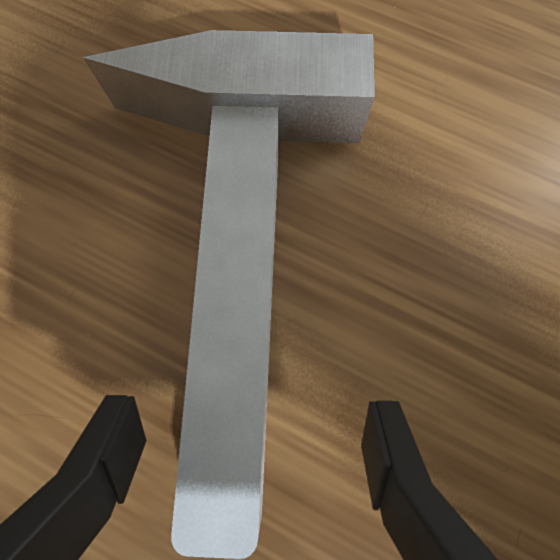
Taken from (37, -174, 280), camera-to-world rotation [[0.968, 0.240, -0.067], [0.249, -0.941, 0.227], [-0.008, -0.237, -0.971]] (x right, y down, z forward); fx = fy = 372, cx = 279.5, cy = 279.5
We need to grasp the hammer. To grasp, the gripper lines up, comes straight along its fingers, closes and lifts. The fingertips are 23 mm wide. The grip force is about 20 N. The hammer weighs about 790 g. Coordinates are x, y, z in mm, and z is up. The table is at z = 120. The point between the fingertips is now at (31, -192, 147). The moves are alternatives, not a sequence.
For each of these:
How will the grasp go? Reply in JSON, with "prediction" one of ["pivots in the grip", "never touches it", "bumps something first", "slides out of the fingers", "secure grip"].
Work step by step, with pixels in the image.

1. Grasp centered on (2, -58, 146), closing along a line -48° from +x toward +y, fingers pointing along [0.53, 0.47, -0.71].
Open fingertips: (232, 17) and (311, 148)
Their height above the table: 26 mm
Way in: clear.
The fingers overlap it by 19 mm from their tips.
They meet a corner or a slope.
That's too steep for friction to hold.
Answer: {"prediction": "slides out of the fingers"}

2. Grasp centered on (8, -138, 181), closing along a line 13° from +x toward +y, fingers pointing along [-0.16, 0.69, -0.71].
Open fingertips: (81, 217) and (345, 221)
Their height above the table: 61 mm
Way in: clear.
Between the pads: nothing. They close 43 mm to the side of it.
Answer: {"prediction": "never touches it"}
